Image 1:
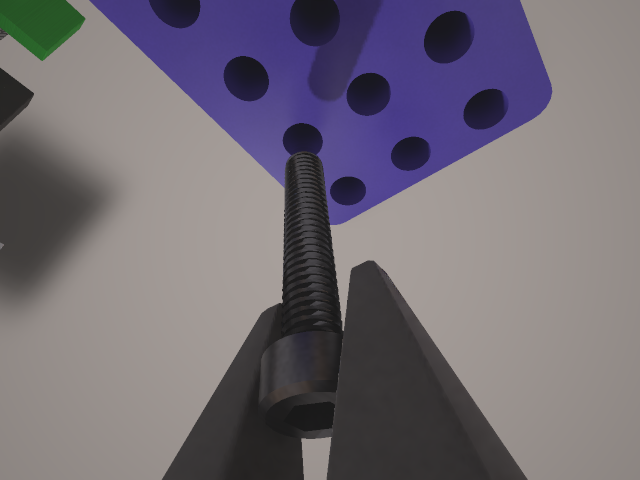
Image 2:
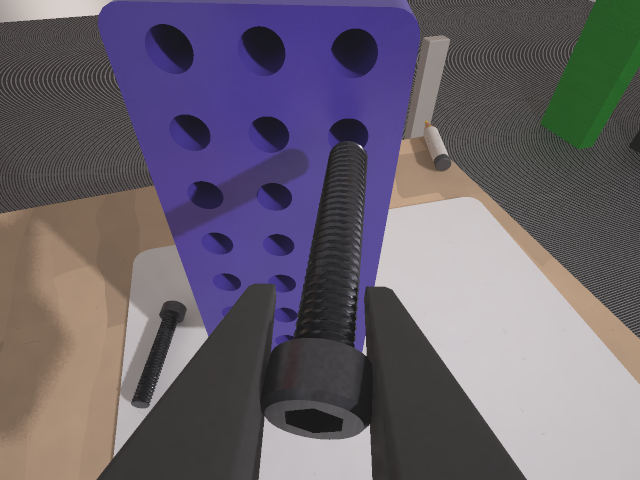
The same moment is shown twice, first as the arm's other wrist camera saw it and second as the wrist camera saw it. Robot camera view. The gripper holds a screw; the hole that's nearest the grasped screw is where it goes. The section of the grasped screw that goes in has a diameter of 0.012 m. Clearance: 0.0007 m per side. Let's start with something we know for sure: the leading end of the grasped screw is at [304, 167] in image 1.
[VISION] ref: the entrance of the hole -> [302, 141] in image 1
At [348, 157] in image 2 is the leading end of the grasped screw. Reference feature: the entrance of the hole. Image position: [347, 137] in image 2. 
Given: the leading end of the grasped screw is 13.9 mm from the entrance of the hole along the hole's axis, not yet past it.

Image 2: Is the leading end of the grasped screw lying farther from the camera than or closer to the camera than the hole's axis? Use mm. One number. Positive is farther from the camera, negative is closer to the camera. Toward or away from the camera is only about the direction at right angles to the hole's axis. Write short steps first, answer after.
Image 2: tip at [348, 157], hole at [347, 137]
Image 1: tip at [304, 167], hole at [302, 141]
Let g be the gap along the axis, d the offset away from image 2's camera, and s the offset to the right in image 2
s ≈ -0.3 mm
In image 2 it looks 5.8 mm out along the axis: 0.5 g + 0.86 d = 5.8
In image 1 it looks 7.6 mm out along the axis: 0.51 g - 0.53 d + 0.68 s = 7.6
Solving: g = 13.9 mm, d = -1.3 mm
Answer: -1.3
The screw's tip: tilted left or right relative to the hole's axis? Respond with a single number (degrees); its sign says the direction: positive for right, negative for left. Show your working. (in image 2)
Tip at [348, 157]
50 mm back along its center line: [331, 287]
If it were straight, that would be at [355, 288]
The difference has a component of 24.3 px left
At about 4.73 px/mm, that's 24.3 / 4.73 = 5.1 mm
Its back end leans asin(5.1 / 50) = 6° that way, so its tip points right
Answer: +6
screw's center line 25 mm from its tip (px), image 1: [306, 216]
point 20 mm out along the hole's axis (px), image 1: [299, 176]
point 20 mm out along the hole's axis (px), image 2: [350, 172]
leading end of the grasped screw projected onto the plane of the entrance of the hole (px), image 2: [346, 133]
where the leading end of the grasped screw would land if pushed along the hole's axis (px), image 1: [306, 143]
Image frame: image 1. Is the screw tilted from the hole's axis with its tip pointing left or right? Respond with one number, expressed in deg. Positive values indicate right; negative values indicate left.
-4
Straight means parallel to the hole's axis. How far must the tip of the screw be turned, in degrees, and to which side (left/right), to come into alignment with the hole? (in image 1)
4 degrees, right
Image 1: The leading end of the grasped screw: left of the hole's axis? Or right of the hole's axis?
right
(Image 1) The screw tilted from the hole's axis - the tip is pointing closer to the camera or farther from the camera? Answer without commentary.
farther
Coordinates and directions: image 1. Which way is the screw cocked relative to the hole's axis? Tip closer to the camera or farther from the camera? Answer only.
farther
